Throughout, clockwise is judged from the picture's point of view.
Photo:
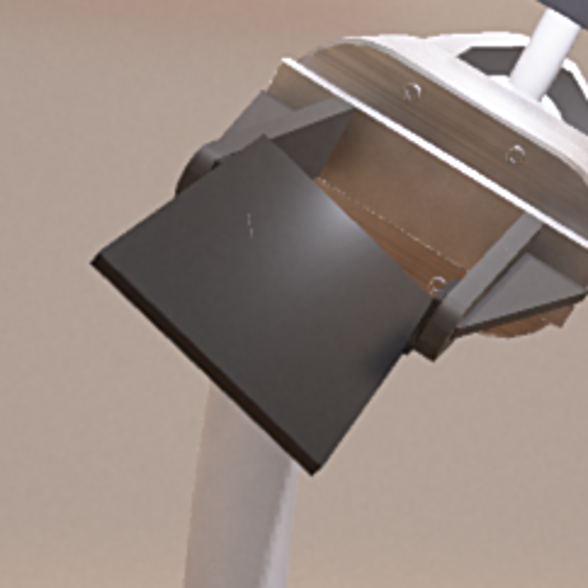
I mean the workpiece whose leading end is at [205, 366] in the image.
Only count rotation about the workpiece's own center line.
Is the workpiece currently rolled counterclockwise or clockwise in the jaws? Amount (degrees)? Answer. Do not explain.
15° clockwise
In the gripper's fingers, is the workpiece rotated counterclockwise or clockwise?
Clockwise
